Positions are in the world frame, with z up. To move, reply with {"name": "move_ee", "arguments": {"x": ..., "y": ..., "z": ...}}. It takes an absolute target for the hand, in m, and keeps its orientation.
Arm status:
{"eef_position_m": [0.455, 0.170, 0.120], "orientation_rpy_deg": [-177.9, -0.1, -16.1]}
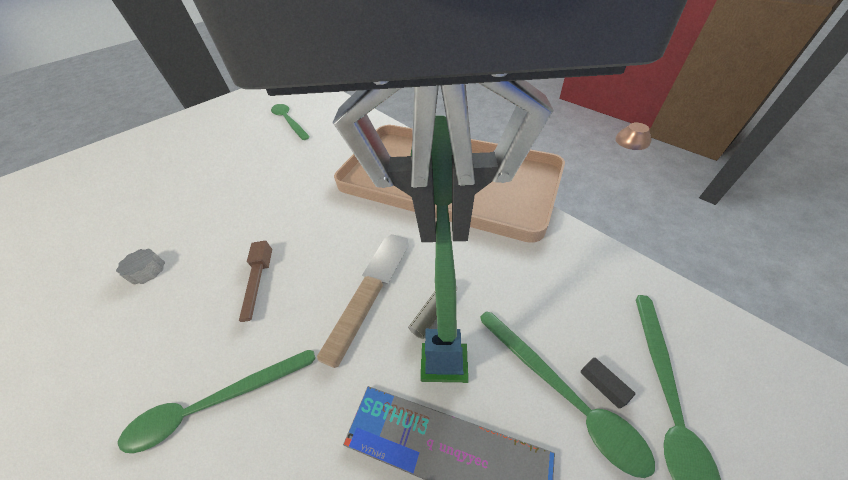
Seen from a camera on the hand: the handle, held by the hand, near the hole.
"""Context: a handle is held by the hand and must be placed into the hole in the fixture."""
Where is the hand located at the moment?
[0.455, 0.170, 0.120]
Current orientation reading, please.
[-177.9, -0.1, -16.1]
